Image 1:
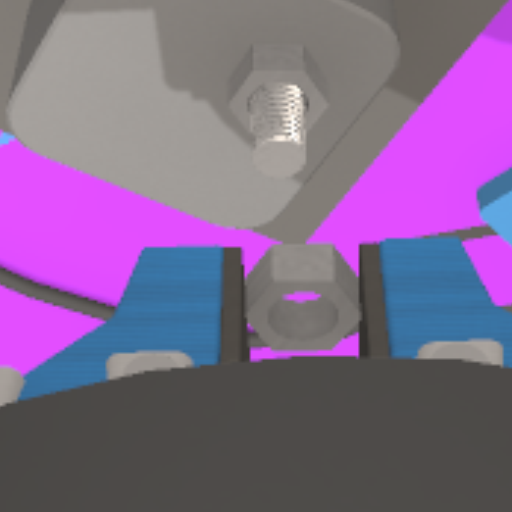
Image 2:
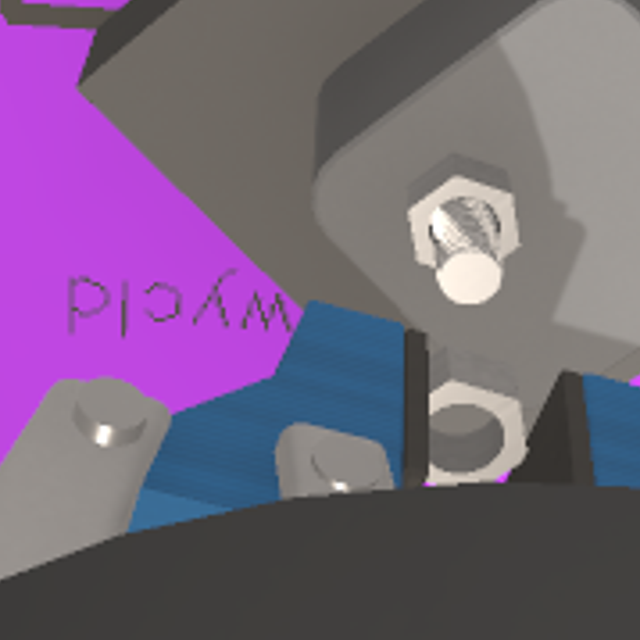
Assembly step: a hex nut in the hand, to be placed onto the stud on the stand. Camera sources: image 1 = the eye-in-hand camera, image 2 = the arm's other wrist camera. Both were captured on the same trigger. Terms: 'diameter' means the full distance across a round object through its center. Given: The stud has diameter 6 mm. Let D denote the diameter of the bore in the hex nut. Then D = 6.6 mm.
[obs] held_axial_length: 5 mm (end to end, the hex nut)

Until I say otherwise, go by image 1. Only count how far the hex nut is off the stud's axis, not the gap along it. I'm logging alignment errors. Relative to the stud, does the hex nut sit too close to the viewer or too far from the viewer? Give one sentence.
It sits too close to the viewer.
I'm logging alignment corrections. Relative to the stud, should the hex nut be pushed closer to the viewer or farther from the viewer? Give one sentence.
It should be pushed farther from the viewer.
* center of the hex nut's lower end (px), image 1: (301, 277)
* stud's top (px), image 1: (279, 158)
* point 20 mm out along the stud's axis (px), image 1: (281, 298)
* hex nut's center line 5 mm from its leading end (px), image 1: (303, 316)
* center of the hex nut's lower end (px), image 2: (457, 400)
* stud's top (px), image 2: (470, 277)
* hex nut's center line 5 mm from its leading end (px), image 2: (461, 438)
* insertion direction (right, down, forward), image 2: [-0.07, -0.58, 0.81]
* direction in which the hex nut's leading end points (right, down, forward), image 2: [-0.07, -0.58, 0.81]
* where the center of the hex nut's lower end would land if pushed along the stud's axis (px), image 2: (446, 281)
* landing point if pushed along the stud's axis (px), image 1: (297, 151)
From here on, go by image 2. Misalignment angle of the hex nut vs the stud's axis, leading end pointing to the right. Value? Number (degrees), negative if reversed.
0.0
